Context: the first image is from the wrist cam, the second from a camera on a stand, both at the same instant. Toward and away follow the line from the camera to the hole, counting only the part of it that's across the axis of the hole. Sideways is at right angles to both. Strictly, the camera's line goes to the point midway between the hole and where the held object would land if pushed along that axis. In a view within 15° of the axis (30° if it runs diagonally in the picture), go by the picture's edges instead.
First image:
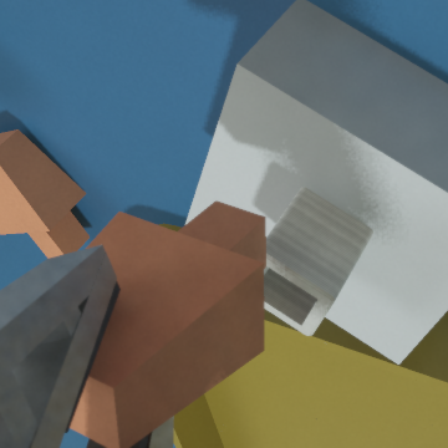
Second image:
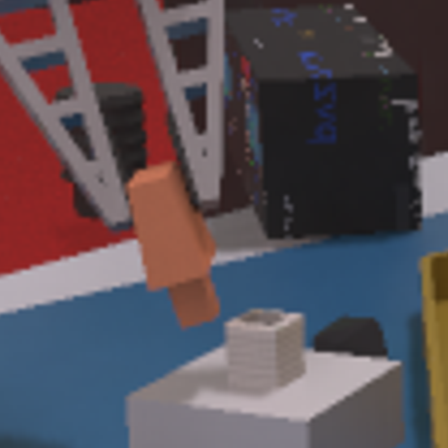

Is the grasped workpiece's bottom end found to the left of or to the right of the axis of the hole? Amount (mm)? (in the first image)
9.2 mm left

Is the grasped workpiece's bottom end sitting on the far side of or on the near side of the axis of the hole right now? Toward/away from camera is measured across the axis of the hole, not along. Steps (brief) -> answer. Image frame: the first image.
The first image: tip at (242, 232), hole at (284, 296)
The second image: tip at (201, 318), hole at (263, 318)
Let g be the gap along the axis, d the offset away from the first image's camera, and s the offset to the right in the first image
s ≈ -9.2 mm
In the first image it looks -3.6 mm out along the axis: 0.87 g + 0.5 d + 0.02 s = -3.6
In the second image it looks -12.8 mm across the axis (right is positive): 0.82 d + 0.57 s = -12.8
Solving: g = 1.4 mm, d = -9.2 mm
Final answer: Near side

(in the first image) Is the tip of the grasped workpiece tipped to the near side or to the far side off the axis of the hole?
Far side

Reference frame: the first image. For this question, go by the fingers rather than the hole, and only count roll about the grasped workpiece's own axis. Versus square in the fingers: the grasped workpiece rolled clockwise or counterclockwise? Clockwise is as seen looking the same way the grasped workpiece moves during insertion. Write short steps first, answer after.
Across its tip, its midline runs from (217, 224) to (267, 241)
Square in the fingers, that would run from (219, 231) to (266, 234)
So it's rolled about 16° clockwise
Final answer: Clockwise

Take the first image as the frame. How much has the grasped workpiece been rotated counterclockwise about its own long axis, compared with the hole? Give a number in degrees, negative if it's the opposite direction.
25

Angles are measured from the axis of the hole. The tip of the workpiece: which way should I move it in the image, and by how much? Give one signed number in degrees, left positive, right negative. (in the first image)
8°

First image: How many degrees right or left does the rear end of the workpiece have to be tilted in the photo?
8° right.
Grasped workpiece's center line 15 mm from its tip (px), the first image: (168, 299)
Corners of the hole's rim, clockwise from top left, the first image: (265, 265), (318, 299), (301, 325), (251, 293)
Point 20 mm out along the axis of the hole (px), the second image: (258, 223)
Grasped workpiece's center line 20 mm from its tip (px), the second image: (169, 227)
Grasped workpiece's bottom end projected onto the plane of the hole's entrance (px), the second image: (201, 324)
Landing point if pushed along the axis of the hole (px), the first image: (247, 226)

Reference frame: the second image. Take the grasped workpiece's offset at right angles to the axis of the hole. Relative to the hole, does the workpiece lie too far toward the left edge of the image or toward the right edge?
It lies too far toward the left edge.

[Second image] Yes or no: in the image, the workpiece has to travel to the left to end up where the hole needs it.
No

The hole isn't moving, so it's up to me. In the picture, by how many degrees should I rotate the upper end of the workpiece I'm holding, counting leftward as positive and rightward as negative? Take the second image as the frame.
-15°

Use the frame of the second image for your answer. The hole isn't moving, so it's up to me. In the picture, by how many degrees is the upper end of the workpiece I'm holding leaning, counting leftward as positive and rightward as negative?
15°
